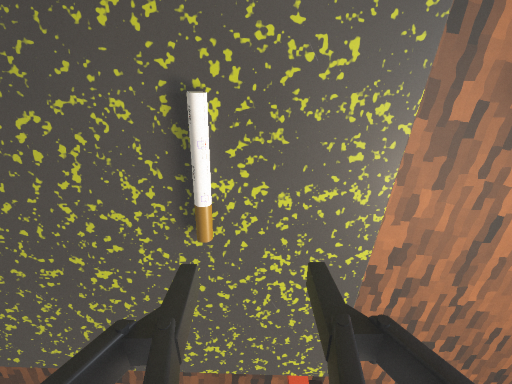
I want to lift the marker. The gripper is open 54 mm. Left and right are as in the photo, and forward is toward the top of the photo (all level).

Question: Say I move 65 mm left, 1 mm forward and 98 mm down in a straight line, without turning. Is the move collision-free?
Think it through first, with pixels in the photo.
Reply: Path of the gripper's tip: (253, 275) to (173, 192)
Height above the table: 132 mm to 35 mm
Nothing is in the way.
Answer: Yes
